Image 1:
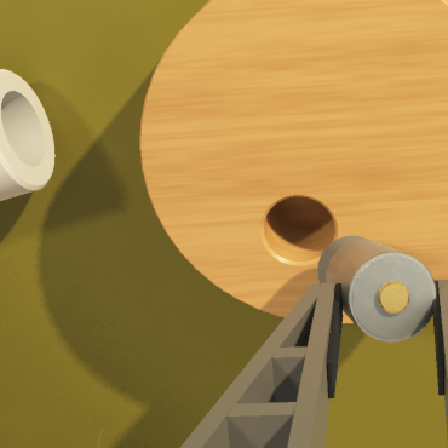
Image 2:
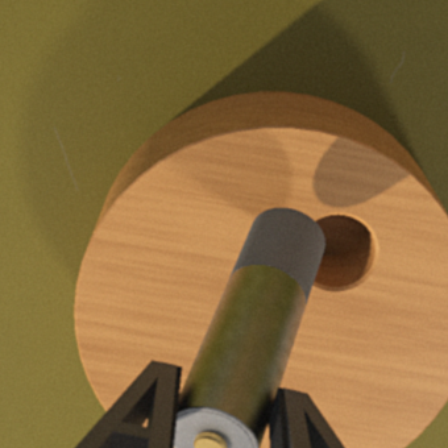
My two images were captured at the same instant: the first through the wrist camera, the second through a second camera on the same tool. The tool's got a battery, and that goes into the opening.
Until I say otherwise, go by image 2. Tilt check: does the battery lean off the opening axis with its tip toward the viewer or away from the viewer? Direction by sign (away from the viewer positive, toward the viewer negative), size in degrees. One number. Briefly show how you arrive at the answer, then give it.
Tip at x=288, y=236
30 mm back along its center line: x=246, y=348
If it were straight, that would be at x=297, y=302
The difference has a component of 42.7 px away from the viewer
At about 5.65 px/mm, that's 42.7 / 5.65 = 7.6 mm
Its back end leans asin(7.6 / 30) = 15° that way, so its tip points toward the viewer
Answer: -15
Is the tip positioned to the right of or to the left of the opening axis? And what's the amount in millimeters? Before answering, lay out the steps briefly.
Tip at x=288, y=236, opening at x=336, y=252
Gap along the axis ≈ 10.1 mm
Pushed straight in, it lands at x=285, y=218
Its miss has a component of 43.6 px to the left
Scale that way ≈ 5.06 px/mm
Offset = 43.6 / 5.06 = 8.6 mm
Answer: 8.6 mm left
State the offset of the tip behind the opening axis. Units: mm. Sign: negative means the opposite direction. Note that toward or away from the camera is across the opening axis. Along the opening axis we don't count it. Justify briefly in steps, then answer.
Image 2: tip at x=288, y=236, opening at x=336, y=252
Image 1: tip at x=351, y=269, opening at x=299, y=230
Let g be the gap along the axis, d the offset away from image 2's camera, and s the offset to the right in image 2
s ≈ -8.6 mm
In image 2 it looks -5.1 mm out along the axis: 0.37 g + 0.93 d + 0.05 s = -5.1
In image 1 it looks 5.6 mm out along the axis: 0.43 g - 0.69 d + 0.59 s = 5.6
Solving: g = 10.2 mm, d = -9.1 mm
Answer: -9.1
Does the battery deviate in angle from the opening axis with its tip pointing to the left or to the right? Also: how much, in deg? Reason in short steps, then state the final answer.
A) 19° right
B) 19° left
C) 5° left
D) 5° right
Tip at x=288, y=236
30 mm back along its center line: x=246, y=348
If it were straight, that would be at x=297, y=302
The difference has a component of 60.7 px to the left
At about 6.18 px/mm, that's 60.7 / 6.18 = 9.8 mm
Its back end leans asin(9.8 / 30) = 19° that way, so its tip points to the right
Answer: A
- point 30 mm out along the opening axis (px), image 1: x=283, y=299
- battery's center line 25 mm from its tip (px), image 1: x=369, y=281
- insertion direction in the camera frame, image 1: [-0.03, -0.30, 0.95]
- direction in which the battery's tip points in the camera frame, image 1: [-0.20, 0.08, 0.98]
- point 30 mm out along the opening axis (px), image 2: x=353, y=316
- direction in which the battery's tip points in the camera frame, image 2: [0.25, -0.57, 0.78]
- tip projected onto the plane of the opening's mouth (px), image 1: x=353, y=248
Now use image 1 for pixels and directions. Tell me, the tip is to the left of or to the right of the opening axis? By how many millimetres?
12.3 mm right
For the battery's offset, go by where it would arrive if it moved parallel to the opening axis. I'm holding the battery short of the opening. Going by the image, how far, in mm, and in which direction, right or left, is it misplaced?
12.3 mm, right
